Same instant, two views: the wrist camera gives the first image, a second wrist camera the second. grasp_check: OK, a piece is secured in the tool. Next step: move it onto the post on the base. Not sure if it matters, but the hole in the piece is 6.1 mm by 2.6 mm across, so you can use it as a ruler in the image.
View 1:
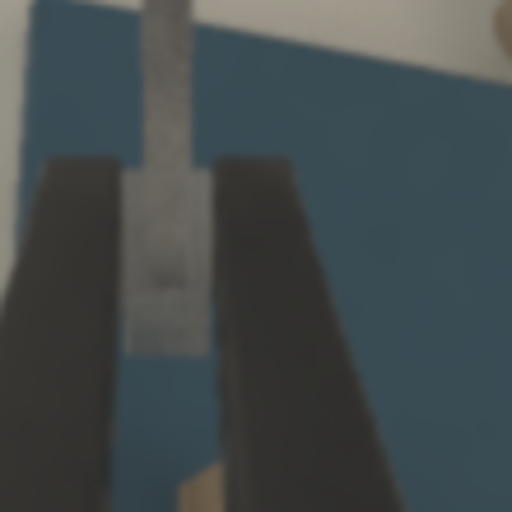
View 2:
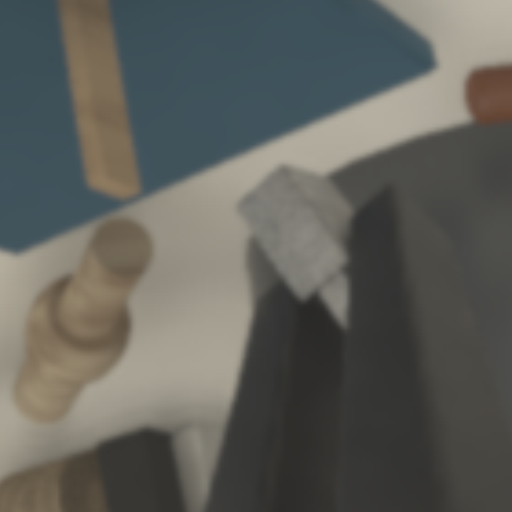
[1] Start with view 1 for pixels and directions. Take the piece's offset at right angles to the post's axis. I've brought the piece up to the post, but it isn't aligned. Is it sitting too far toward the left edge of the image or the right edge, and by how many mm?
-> The left edge, 11.2 mm
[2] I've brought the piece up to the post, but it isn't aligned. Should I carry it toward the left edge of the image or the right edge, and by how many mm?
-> The right edge, 11.2 mm
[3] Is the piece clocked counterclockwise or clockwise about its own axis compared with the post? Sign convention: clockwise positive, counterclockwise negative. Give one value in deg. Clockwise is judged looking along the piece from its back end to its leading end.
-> 0
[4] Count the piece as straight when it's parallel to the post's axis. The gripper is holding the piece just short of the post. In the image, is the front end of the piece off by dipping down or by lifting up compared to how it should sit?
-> down
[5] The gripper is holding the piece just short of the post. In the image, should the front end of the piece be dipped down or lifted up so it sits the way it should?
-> up
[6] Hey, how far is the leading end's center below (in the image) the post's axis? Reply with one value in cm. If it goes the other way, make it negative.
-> -1.18
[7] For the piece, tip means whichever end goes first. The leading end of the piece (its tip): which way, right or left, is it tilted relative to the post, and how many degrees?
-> Right, 20°
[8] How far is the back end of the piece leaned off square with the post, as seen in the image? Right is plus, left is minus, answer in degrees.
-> -20°
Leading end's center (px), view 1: [167, 300]
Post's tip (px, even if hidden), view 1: [290, 460]
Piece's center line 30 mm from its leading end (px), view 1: [167, 92]
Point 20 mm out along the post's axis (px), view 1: [402, 393]
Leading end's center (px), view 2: [281, 190]
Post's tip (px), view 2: [114, 189]
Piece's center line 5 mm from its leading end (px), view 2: [309, 229]
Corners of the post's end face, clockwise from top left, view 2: [87, 186], [105, 177], [140, 191], [123, 199]
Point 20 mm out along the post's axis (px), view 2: [151, 390]
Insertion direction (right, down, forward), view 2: [-0.22, -0.92, 0.31]
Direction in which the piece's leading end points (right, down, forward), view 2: [-0.56, -0.77, 0.31]
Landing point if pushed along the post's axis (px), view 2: [278, 174]
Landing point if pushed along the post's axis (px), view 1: [159, 306]
